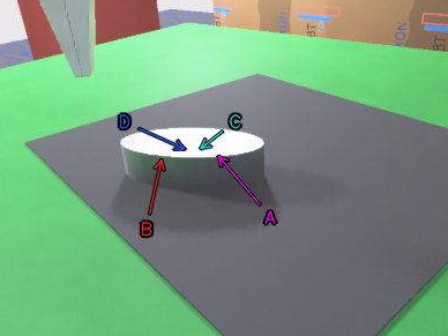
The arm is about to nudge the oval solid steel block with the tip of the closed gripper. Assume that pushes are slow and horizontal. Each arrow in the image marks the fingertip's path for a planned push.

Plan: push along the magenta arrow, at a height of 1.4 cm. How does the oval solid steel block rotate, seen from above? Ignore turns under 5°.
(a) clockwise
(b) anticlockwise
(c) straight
b
